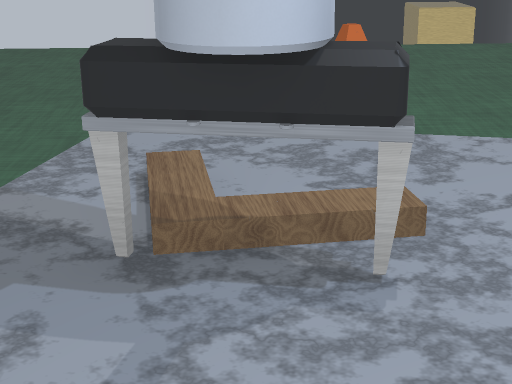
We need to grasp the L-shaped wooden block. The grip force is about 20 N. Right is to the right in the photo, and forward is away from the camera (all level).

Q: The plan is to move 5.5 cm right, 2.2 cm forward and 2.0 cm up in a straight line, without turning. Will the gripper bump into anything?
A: Yes
